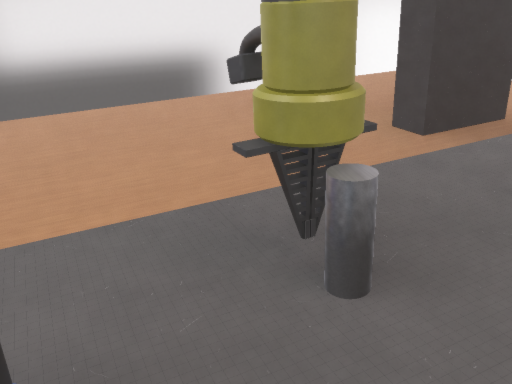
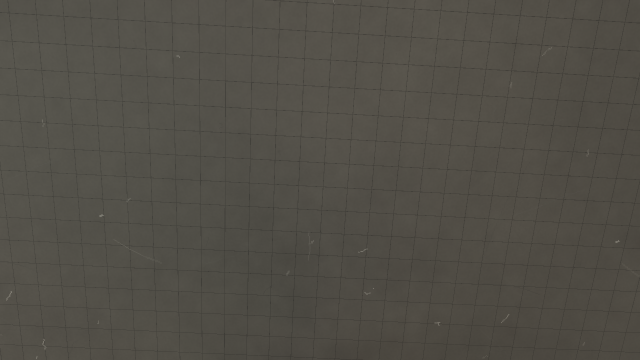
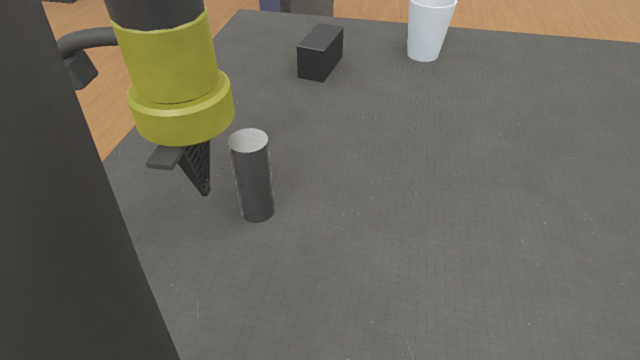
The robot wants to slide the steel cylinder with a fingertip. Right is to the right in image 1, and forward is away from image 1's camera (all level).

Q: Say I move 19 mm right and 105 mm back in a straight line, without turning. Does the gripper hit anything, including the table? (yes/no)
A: yes
